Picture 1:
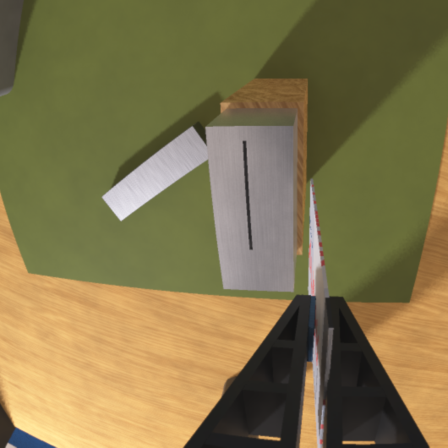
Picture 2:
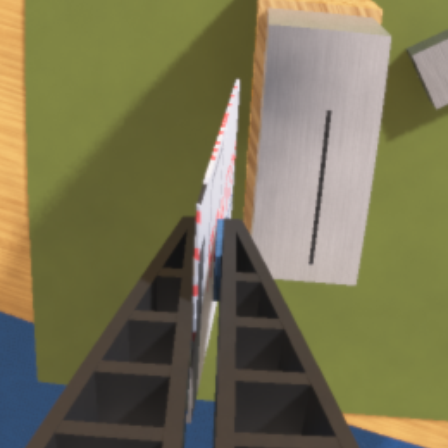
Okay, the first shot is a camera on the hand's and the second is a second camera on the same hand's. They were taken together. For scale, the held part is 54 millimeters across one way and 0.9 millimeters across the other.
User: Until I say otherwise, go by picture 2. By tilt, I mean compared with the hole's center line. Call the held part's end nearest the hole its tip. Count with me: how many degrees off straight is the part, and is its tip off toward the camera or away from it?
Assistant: 2.4 degrees, toward the camera.
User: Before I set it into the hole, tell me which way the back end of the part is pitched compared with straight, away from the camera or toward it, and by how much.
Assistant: Away from the camera by 2.4°
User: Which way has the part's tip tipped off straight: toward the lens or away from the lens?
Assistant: Toward the lens, by 2.4°.
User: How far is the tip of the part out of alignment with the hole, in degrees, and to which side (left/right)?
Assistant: 3.3 degrees, right
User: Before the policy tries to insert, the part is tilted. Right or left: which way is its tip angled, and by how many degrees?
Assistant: Right, 3.3 degrees
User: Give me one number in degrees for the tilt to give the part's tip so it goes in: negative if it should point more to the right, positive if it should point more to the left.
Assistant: +3.3°
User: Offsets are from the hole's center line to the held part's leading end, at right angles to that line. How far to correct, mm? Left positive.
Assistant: -27.0 mm
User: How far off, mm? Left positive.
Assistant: 27.0 mm
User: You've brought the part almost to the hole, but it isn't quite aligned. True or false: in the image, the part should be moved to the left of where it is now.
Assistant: False
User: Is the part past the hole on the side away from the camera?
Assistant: No
